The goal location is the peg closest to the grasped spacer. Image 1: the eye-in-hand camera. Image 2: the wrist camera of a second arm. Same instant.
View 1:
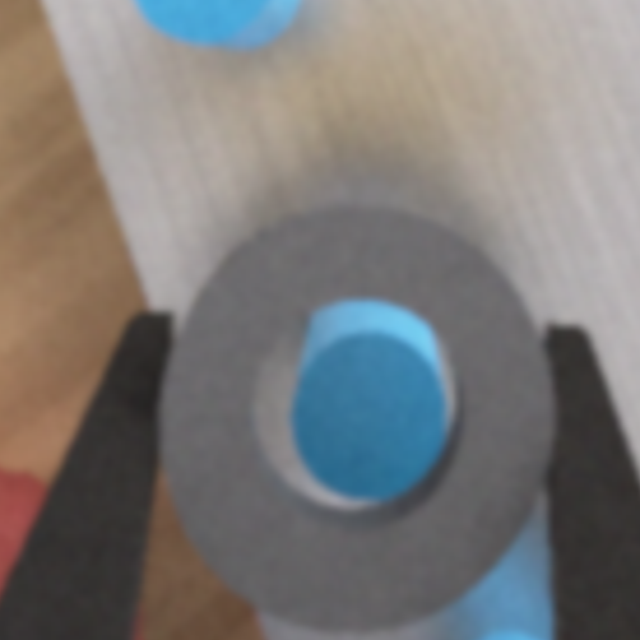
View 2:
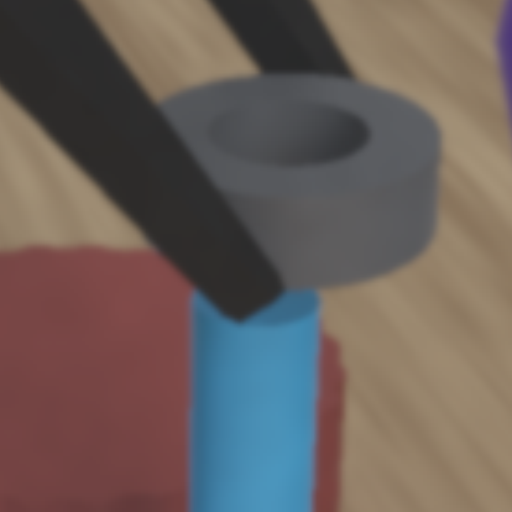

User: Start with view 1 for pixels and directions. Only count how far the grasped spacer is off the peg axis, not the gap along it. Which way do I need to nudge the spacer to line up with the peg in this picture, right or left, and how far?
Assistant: Right, 1.0 mm
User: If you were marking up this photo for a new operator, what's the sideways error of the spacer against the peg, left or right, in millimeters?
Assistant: Left, 1.0 mm
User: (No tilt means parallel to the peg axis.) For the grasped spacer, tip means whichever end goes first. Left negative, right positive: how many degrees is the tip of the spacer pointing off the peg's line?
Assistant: -2.1°
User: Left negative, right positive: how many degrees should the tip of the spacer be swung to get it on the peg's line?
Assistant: 2.1°
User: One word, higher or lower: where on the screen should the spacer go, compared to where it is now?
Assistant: lower
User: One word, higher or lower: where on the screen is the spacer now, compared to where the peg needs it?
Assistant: higher
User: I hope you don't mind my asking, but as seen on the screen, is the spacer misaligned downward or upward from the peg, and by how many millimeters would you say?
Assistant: Upward, 2.0 mm
